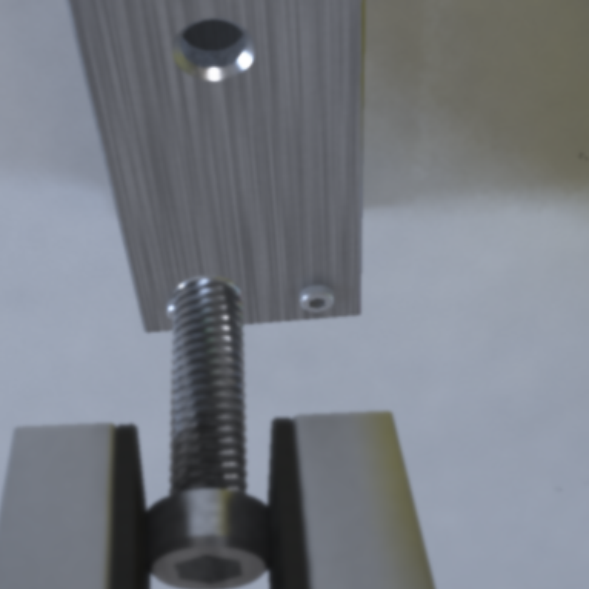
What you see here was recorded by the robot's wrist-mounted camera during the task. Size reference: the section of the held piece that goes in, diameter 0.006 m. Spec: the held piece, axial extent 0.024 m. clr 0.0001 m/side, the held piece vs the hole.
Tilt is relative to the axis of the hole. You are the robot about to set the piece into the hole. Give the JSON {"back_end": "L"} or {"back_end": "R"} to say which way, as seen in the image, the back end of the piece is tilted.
{"back_end": "L"}

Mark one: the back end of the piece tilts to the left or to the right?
left

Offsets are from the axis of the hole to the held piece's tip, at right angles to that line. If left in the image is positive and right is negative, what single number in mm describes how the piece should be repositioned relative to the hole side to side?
-1.4 mm

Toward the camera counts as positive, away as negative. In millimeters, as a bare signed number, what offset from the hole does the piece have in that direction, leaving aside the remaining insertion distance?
-6.0

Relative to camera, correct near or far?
Near

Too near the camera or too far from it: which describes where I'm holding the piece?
Too far from it.
